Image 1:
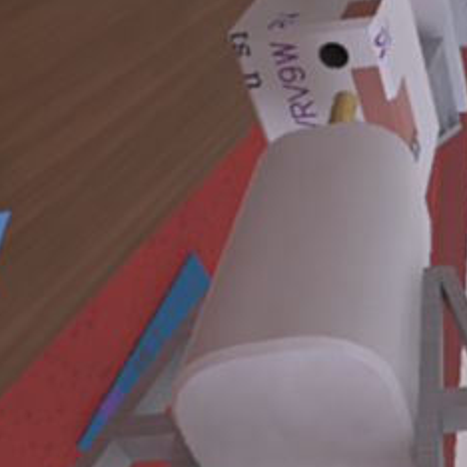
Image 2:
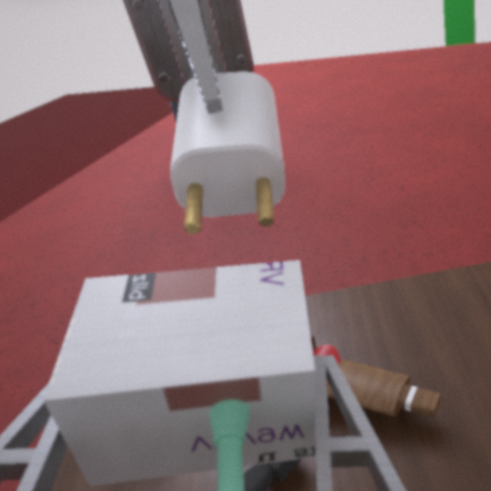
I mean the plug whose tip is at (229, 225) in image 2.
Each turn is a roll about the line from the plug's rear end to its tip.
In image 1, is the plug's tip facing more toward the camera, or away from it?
away

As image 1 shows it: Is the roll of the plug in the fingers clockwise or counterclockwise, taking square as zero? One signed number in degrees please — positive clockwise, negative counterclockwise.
-6

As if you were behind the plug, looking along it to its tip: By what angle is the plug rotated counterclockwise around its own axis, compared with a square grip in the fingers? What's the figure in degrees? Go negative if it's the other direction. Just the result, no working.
6

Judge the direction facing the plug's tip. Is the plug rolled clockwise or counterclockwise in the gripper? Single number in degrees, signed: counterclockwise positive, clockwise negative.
-6

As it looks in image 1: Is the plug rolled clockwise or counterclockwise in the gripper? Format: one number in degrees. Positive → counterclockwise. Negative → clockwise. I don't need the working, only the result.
6
